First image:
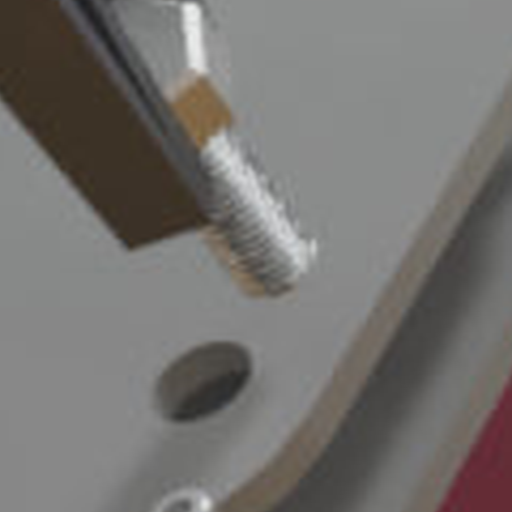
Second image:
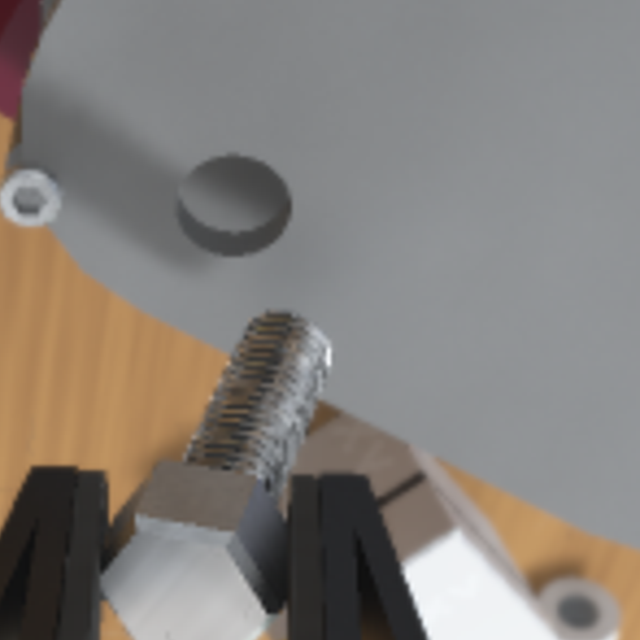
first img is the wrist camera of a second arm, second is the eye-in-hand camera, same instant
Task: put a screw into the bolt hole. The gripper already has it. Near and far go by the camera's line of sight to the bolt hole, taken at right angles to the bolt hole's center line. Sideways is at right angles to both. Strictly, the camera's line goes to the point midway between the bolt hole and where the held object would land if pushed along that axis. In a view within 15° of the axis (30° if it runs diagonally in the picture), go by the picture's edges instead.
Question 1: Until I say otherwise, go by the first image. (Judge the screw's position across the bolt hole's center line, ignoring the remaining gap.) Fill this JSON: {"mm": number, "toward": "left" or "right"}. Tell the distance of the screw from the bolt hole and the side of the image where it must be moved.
{"mm": 11, "toward": "left"}

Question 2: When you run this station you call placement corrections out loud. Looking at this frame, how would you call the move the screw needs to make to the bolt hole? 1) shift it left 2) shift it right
1

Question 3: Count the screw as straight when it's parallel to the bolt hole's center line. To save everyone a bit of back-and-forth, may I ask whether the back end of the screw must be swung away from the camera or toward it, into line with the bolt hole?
Away

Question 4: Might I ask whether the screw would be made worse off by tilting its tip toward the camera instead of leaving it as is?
No

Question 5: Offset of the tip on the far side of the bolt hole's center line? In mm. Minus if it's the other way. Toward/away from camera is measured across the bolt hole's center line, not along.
1

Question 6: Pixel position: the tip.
(275, 262)

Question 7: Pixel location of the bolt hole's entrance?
(201, 381)

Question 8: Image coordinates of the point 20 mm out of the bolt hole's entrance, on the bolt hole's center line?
(99, 223)

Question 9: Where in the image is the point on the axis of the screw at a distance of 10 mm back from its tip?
(230, 202)

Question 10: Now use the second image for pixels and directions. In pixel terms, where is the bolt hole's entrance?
(233, 206)

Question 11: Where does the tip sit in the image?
(286, 348)

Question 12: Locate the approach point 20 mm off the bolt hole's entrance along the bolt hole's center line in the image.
(229, 341)

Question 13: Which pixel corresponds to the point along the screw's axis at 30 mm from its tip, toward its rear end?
(188, 582)

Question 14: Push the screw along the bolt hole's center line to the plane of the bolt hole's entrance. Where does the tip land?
(286, 307)

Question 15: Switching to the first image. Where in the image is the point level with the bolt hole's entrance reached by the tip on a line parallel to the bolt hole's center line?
(304, 311)
